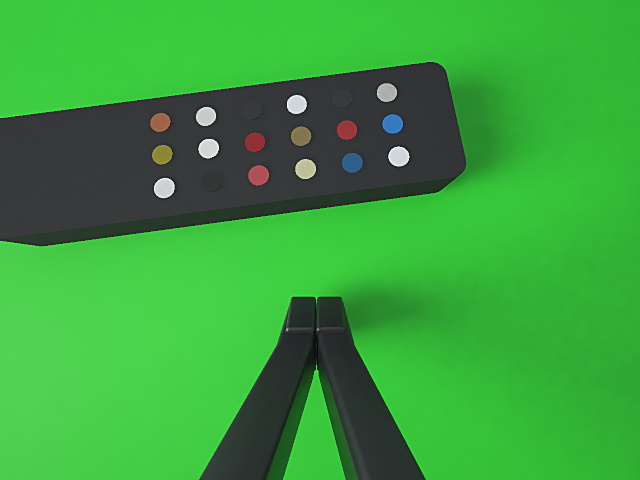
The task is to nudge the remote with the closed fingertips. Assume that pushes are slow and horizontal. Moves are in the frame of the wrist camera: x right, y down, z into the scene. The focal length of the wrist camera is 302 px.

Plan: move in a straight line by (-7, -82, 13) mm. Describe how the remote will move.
It slides, and turns counterclockwise by about 30° (seen from above).

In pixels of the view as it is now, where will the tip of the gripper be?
(298, 99)

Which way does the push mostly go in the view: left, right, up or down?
up

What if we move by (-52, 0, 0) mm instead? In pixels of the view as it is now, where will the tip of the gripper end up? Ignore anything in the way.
(169, 316)
